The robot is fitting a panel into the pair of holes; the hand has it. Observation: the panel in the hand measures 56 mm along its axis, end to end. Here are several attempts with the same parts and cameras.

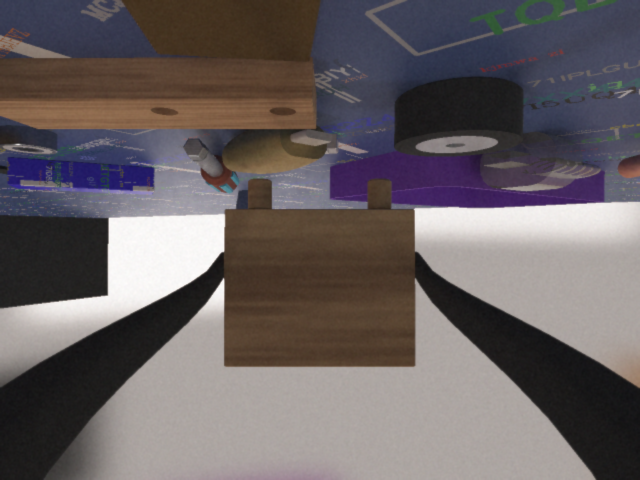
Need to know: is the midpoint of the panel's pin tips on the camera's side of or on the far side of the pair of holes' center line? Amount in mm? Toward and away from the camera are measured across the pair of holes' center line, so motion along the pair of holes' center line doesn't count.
camera's side, 4 mm
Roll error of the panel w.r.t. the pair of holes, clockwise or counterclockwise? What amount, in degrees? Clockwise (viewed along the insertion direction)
clockwise, 2 degrees
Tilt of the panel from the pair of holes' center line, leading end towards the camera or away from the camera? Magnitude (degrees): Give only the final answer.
away, 1 degree
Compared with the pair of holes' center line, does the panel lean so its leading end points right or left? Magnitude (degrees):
0 degrees
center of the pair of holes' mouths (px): x=223, y=111
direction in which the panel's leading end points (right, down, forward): [0.00, -1.00, 0.01]

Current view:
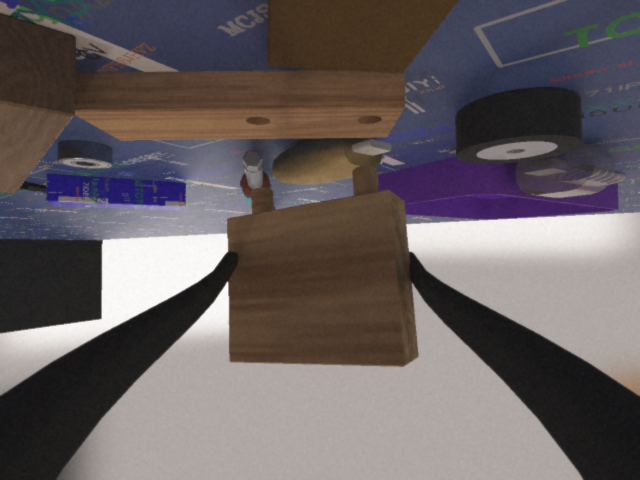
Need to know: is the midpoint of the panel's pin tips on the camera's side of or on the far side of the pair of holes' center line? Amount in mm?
camera's side, 4 mm
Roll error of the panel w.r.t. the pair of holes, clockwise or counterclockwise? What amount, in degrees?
counterclockwise, 27 degrees
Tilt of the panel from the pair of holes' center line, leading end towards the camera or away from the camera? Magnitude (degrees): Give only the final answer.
away, 7 degrees
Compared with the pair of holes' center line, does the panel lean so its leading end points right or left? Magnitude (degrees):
left, 2 degrees
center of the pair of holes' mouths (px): x=313, y=120
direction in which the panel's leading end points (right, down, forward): [-0.05, -0.99, 0.16]

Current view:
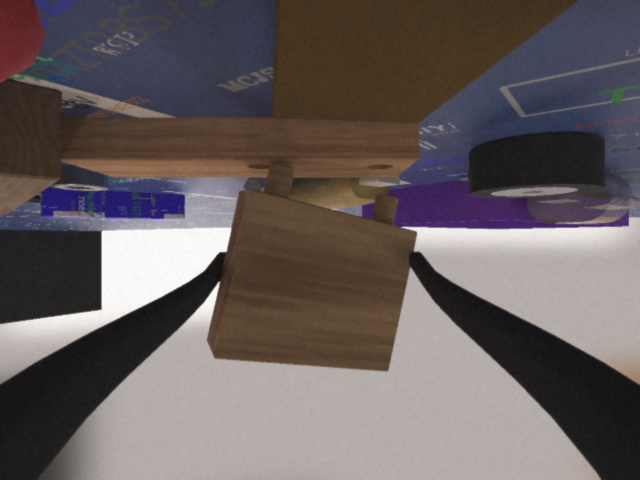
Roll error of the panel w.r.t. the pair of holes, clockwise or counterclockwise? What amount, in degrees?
clockwise, 24 degrees
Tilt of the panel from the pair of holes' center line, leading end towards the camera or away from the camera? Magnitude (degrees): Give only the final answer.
away, 1 degree
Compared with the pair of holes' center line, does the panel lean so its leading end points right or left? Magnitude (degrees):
right, 12 degrees
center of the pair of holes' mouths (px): x=320, y=166
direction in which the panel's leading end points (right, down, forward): [0.21, -0.98, 0.01]

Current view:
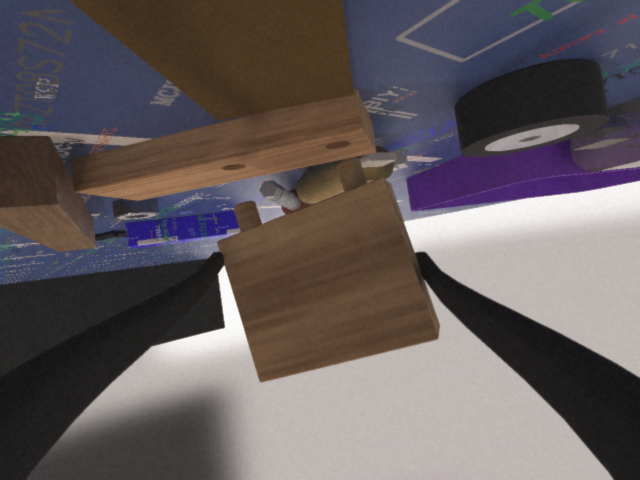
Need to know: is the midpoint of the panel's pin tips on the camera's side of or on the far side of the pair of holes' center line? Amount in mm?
camera's side, 6 mm
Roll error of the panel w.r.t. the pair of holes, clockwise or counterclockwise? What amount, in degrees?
counterclockwise, 4 degrees
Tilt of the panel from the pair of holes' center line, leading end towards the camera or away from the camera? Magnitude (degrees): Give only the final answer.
away, 3 degrees
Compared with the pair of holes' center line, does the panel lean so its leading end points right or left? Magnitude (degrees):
left, 10 degrees
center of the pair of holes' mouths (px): x=284, y=156
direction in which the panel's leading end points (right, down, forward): [-0.31, -0.95, 0.08]

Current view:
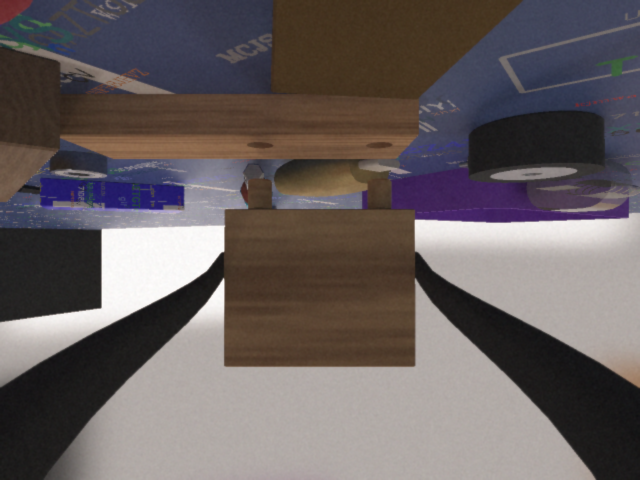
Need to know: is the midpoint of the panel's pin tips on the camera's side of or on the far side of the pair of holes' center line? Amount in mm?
0 mm
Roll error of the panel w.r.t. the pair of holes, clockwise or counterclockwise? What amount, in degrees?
0 degrees
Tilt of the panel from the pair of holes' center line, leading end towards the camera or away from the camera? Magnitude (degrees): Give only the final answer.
0 degrees
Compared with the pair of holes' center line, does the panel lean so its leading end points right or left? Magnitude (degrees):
0 degrees
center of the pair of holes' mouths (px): x=319, y=145
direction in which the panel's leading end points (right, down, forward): [0.00, -1.00, 0.01]

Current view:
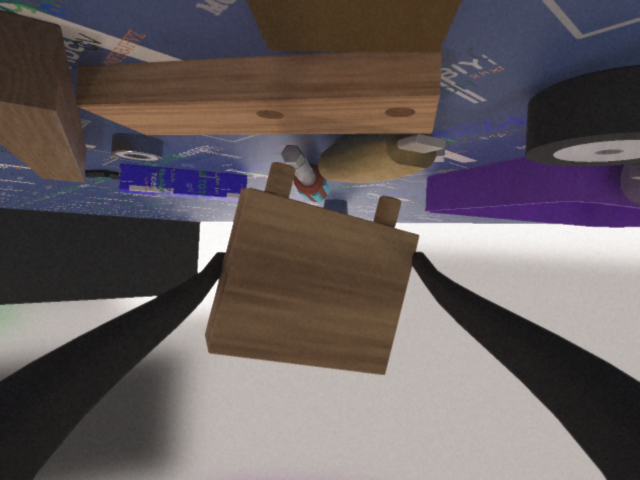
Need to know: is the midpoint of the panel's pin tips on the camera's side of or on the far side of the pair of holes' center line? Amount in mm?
far side, 12 mm
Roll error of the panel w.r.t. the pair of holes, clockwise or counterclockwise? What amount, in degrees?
clockwise, 33 degrees
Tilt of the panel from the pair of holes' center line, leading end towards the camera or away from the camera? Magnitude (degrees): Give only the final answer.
0 degrees
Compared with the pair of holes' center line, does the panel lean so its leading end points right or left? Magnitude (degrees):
right, 11 degrees
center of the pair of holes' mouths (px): x=332, y=113
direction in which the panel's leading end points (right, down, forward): [0.24, -0.97, 0.00]

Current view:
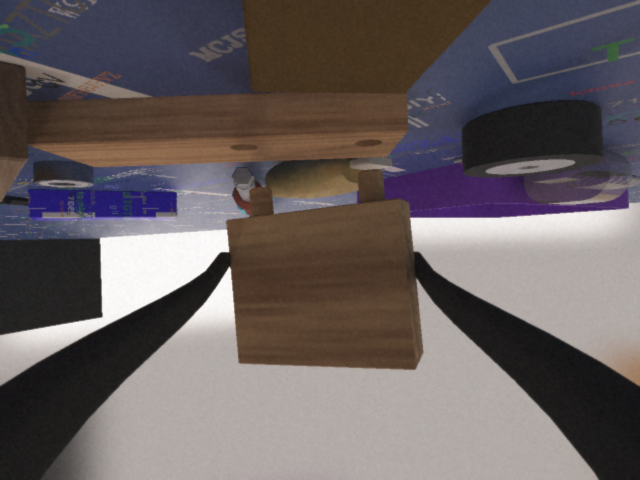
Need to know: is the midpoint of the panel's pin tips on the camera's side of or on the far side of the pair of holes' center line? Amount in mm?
far side, 5 mm
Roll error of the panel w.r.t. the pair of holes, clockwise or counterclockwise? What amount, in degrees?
counterclockwise, 22 degrees
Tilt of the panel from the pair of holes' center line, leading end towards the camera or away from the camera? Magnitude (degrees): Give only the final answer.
0 degrees
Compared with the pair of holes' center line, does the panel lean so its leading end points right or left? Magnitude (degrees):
left, 3 degrees
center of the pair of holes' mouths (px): x=306, y=145
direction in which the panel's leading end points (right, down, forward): [-0.09, -1.00, 0.01]

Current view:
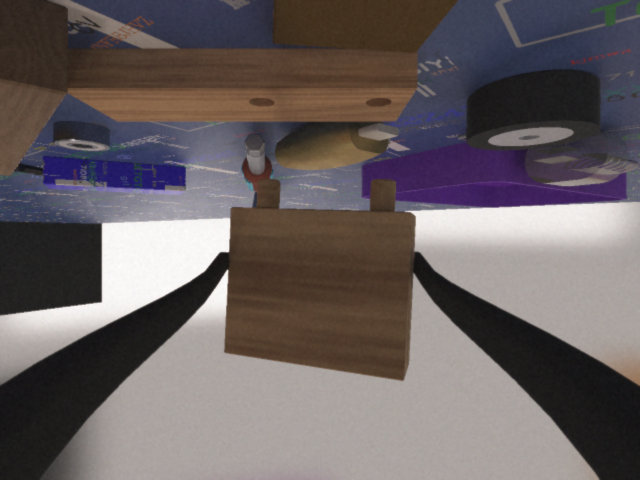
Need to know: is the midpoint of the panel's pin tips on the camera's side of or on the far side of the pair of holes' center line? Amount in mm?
camera's side, 3 mm
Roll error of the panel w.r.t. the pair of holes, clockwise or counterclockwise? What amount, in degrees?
counterclockwise, 18 degrees
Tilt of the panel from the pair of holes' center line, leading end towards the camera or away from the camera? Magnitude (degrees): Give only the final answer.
towards, 1 degree
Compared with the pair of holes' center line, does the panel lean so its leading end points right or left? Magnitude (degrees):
right, 3 degrees
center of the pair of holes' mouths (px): x=320, y=102
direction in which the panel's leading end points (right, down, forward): [0.05, -1.00, -0.01]
